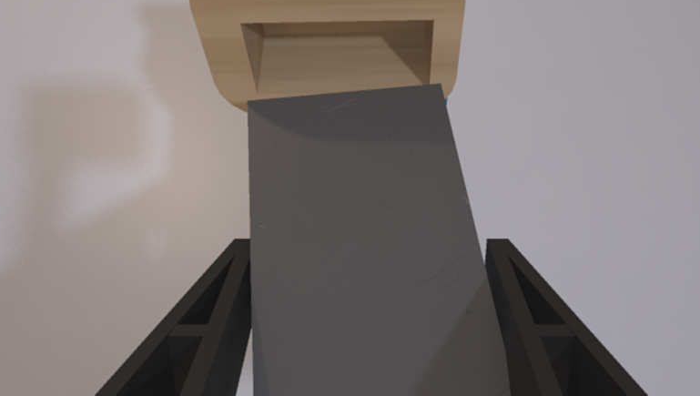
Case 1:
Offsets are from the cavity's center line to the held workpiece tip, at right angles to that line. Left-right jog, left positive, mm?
1.6 mm
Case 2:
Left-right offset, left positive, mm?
-1.6 mm
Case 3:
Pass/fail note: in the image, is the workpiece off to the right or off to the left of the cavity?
Off to the right
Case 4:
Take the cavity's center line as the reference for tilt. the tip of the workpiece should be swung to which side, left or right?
right
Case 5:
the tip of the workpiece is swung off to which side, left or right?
left
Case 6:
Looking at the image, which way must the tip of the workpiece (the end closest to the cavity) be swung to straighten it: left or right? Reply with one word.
right
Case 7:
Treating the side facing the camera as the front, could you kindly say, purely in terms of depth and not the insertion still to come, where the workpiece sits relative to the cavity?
Behind it
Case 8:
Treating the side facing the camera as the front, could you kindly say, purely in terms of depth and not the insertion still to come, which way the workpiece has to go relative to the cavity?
Toward the front
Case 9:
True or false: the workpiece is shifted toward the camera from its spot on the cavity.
False
